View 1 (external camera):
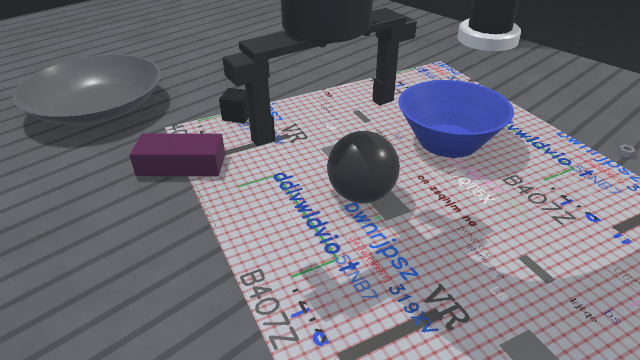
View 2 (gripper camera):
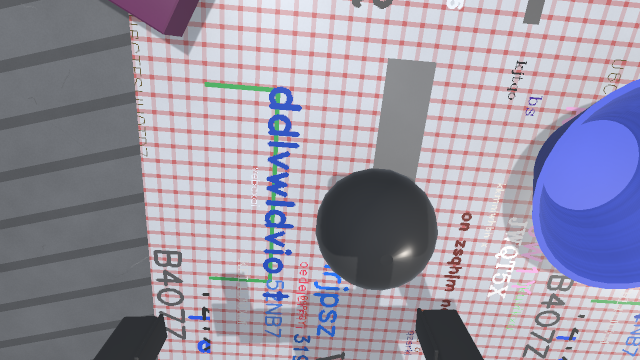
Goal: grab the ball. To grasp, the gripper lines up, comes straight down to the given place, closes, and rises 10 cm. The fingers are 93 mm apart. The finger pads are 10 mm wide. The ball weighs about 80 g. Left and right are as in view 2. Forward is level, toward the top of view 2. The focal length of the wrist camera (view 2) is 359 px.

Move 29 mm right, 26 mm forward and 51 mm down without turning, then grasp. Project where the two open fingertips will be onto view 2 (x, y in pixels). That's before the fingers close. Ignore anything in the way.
(260, 205) and (451, 201)

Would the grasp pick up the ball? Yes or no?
No

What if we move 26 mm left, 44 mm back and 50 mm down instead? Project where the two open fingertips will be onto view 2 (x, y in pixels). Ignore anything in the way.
(164, 324) and (335, 321)

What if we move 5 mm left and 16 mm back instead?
(157, 357) and (398, 351)

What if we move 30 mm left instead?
(84, 326) and (336, 320)

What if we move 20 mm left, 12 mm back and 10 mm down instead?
(130, 332) and (357, 326)
